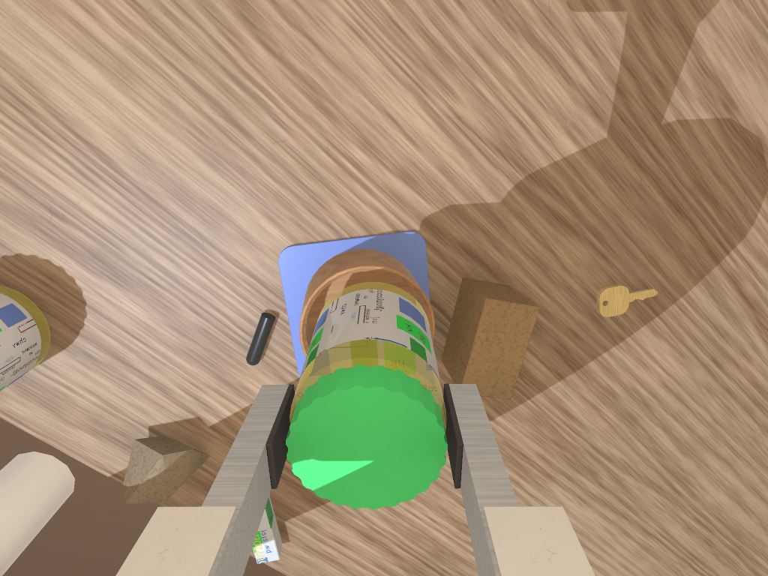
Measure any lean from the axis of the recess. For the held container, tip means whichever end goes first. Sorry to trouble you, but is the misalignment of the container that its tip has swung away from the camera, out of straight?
No

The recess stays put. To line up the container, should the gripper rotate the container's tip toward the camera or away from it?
Rotate the tip 6° away from the camera.

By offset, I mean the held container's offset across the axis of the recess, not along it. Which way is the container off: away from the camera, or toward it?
toward

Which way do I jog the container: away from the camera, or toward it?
away

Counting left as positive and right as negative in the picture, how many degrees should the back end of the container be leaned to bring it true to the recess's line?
-8°

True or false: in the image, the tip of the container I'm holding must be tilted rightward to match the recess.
False

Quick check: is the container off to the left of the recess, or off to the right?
It's off to the right.
